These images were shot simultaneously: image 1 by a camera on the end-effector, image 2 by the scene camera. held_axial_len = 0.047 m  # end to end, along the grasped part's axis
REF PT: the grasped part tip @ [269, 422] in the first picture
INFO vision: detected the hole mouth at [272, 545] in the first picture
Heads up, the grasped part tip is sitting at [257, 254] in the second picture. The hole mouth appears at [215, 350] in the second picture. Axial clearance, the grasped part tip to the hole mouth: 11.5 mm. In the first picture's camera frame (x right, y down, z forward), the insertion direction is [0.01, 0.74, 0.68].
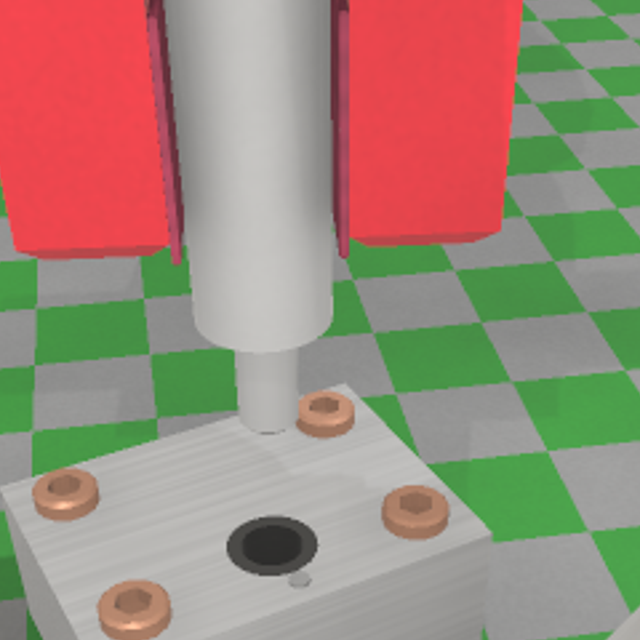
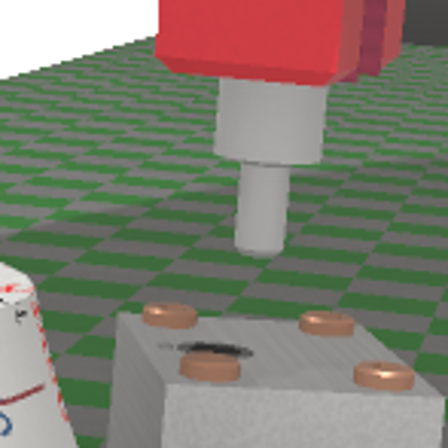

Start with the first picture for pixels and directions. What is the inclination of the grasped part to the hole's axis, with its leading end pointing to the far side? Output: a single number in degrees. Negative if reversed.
0
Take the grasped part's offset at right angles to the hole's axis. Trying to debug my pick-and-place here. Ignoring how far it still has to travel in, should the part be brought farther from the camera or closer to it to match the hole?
Closer
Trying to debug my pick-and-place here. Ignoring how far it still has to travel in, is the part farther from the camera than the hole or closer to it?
Farther
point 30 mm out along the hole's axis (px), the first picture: [256, 257]
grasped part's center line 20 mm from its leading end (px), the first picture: [258, 216]
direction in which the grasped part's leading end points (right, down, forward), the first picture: [0.01, 0.74, 0.68]
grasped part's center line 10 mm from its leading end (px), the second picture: [266, 165]
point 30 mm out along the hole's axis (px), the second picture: [239, 85]
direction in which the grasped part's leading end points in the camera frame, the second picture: [-0.07, 0.97, 0.22]
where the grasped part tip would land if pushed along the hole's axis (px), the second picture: [248, 355]
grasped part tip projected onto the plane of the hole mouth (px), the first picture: [274, 519]
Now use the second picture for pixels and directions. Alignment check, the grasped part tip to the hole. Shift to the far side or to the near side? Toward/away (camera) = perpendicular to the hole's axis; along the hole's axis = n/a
far side
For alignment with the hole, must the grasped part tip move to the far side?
yes
